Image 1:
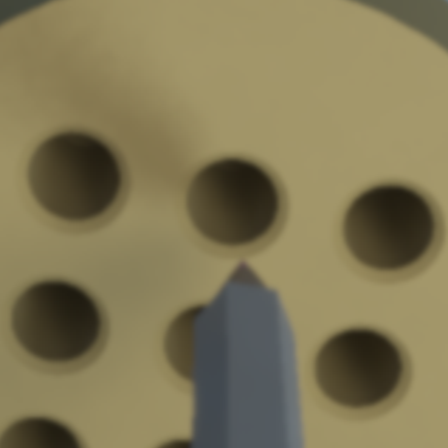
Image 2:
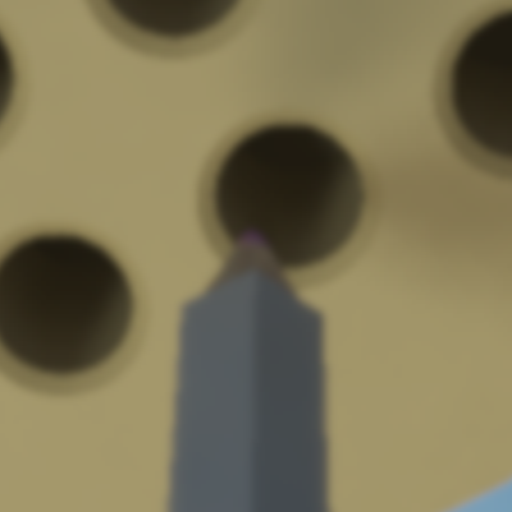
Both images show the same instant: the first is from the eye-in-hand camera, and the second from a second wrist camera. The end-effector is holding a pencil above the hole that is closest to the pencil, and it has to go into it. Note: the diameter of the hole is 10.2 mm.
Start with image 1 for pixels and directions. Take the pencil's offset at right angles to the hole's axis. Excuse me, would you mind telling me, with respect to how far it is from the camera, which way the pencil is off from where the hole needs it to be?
Too far from the camera
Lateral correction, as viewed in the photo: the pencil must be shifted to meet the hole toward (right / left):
Left
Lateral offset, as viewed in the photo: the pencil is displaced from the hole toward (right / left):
Right
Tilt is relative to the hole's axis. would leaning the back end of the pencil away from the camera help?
yes
